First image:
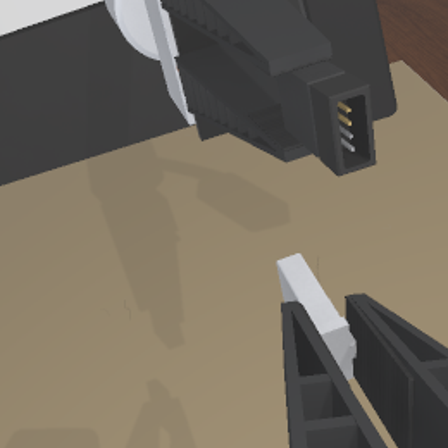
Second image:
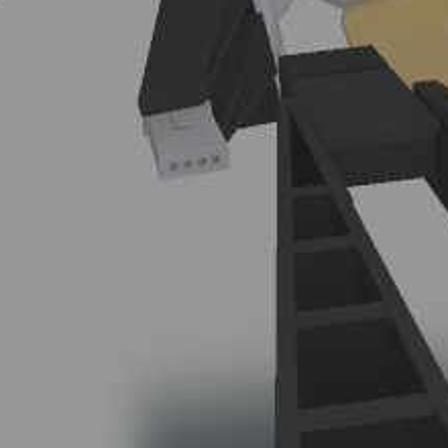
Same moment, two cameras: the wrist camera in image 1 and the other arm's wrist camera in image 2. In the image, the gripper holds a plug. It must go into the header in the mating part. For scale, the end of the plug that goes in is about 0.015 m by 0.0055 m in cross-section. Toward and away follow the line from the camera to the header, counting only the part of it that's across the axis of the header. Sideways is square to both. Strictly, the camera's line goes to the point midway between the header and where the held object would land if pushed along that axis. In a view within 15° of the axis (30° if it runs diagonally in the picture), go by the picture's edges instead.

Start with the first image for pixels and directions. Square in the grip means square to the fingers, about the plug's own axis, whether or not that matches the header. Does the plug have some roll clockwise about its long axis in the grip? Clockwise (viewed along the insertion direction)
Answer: No
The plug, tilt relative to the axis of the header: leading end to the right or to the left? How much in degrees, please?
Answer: Right, 4.3 deg
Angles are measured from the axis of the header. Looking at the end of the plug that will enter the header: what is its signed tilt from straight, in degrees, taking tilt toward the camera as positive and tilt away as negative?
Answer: 6.2°
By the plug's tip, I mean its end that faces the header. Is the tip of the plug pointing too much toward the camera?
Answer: Yes
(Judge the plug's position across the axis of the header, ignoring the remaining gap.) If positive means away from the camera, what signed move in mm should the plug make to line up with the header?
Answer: -14.5 mm
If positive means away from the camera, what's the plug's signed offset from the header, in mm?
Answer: +14.5 mm
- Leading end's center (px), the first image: (292, 280)
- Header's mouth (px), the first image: (354, 132)
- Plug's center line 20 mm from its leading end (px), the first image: (332, 351)
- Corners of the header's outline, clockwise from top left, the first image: (336, 102), (364, 93), (370, 161), (344, 169)
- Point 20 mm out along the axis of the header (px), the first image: (409, 172)
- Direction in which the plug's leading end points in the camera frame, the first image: [-0.24, -0.54, 0.80]
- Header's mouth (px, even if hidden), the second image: (325, 70)
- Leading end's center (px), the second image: (194, 163)
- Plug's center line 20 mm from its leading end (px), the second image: (177, 119)
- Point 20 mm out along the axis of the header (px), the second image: (301, 32)
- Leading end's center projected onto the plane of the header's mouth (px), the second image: (196, 177)
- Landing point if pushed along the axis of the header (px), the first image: (283, 267)
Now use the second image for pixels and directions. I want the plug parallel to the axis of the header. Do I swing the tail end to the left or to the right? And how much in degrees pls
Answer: Right, 7.5 deg
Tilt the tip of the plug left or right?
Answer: Left
